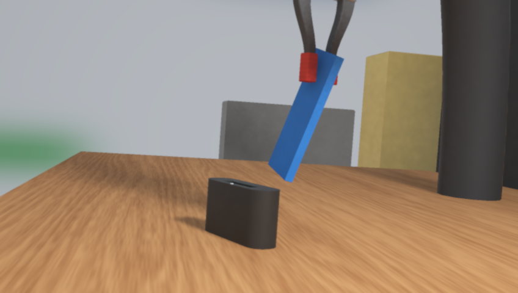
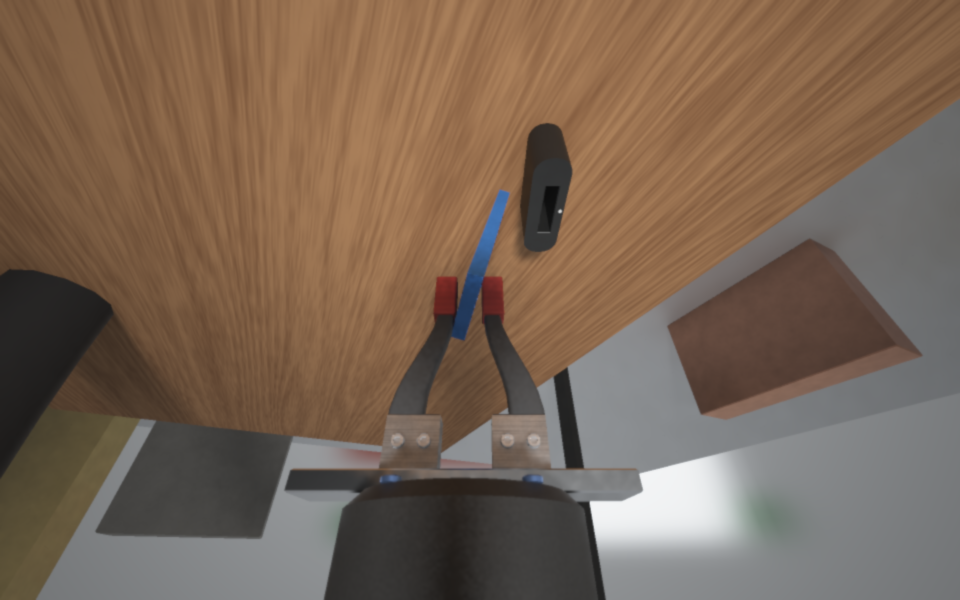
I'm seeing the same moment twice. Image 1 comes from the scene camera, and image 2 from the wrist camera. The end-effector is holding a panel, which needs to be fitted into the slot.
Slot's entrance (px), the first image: (240, 183)
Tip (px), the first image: (279, 173)
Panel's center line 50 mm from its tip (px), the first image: (307, 106)
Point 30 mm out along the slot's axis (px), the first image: (243, 138)
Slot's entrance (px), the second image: (548, 211)
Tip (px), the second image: (497, 217)
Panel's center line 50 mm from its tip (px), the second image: (482, 259)
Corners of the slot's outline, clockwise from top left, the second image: (545, 186), (559, 186), (549, 232), (537, 232)
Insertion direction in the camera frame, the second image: [0.00, -0.80, 0.60]
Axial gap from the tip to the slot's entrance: 7 mm
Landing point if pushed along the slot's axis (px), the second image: (496, 209)
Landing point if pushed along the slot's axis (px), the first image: (278, 183)
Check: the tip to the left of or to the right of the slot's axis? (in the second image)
Left
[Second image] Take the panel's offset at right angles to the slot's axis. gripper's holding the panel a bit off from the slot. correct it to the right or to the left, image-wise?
to the right
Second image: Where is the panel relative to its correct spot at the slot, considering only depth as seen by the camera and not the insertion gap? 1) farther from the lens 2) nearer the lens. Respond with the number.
2
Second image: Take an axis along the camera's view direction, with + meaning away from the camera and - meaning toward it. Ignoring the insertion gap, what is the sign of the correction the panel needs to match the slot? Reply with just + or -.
+
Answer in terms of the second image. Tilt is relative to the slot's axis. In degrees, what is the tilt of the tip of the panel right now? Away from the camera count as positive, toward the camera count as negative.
+18°
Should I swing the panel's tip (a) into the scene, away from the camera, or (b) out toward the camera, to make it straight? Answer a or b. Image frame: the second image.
b
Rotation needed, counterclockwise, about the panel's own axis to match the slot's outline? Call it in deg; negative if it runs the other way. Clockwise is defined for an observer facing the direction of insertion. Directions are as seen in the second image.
12
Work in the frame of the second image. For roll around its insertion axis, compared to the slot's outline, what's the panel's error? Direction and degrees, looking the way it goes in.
Clockwise 12°
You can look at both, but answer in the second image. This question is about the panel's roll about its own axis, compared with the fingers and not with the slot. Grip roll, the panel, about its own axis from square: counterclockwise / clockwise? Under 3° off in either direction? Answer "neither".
Clockwise
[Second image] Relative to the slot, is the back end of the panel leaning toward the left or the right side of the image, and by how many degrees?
Toward the left side, 7 degrees
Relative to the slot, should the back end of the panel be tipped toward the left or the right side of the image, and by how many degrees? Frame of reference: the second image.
Toward the right side, 7 degrees
